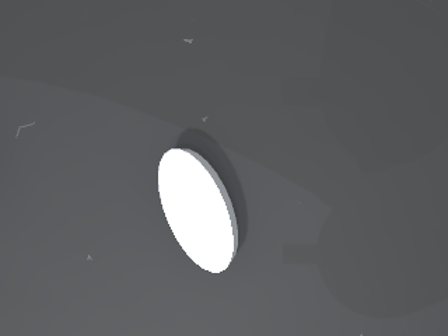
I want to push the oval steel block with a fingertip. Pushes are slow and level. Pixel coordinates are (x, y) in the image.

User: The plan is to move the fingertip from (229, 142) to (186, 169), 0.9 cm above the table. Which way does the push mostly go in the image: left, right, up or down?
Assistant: left

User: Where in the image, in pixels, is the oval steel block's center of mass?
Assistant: (200, 212)

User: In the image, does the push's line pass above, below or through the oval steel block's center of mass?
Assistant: Above it

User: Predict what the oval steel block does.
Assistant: It slides, and turns counterclockwise by about 25° (seen from above).
